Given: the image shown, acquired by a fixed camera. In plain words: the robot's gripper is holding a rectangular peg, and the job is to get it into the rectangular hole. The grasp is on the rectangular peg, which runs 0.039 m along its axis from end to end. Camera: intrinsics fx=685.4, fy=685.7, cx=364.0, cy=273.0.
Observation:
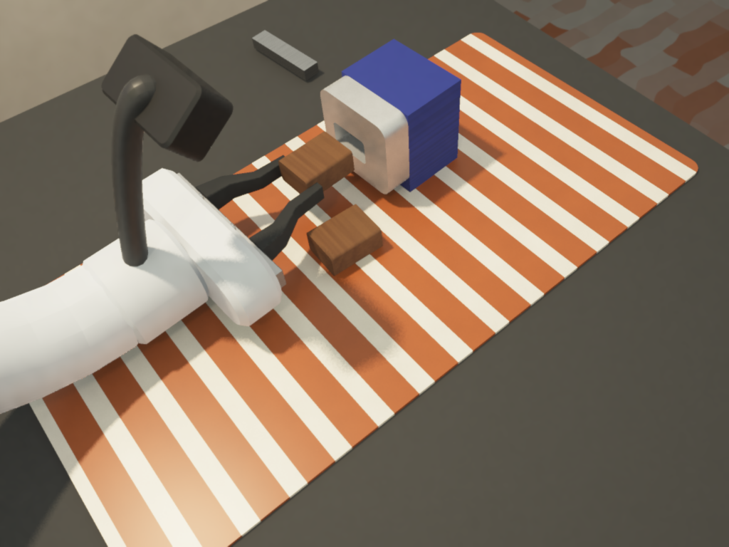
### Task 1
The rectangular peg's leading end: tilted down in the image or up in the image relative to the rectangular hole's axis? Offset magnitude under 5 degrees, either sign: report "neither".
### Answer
neither
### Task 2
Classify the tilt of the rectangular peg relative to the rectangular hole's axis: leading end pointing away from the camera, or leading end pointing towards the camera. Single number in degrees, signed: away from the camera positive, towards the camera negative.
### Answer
0
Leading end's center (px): [339, 150]
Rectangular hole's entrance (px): [349, 143]
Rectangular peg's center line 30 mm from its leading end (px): [304, 174]
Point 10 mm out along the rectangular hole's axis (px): [338, 150]
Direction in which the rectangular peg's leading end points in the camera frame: [0.74, -0.57, 0.35]
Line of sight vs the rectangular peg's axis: 66 degrees
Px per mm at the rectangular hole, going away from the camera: 0.6
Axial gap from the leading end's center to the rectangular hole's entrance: 10 mm
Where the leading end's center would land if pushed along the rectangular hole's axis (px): [349, 143]
